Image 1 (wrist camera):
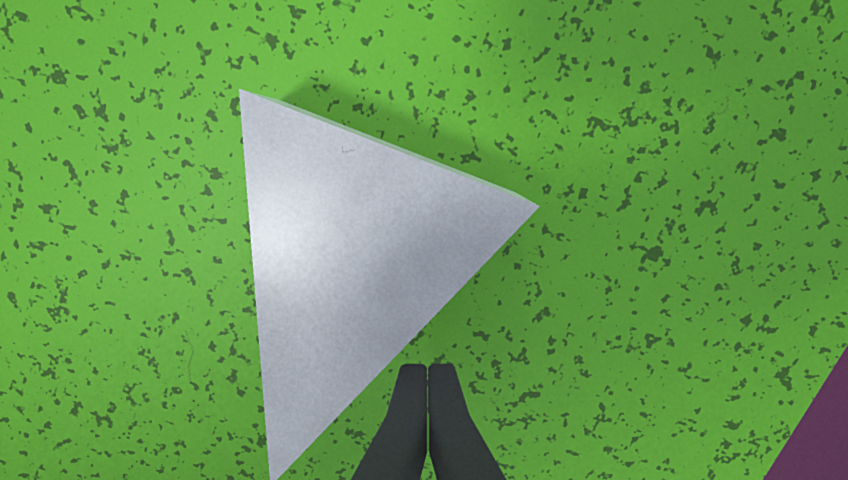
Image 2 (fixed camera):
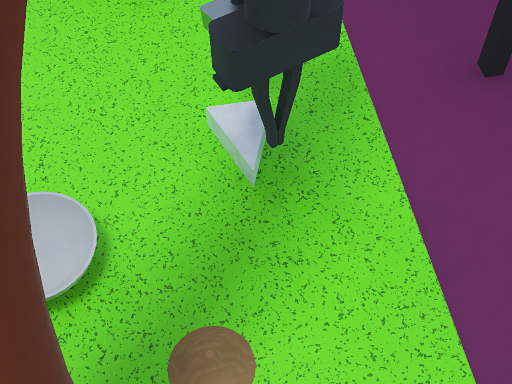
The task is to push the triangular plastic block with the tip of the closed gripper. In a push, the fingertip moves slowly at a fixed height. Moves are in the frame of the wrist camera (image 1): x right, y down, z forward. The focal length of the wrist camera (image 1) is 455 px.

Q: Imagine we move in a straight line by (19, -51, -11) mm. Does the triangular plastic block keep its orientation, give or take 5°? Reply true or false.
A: false
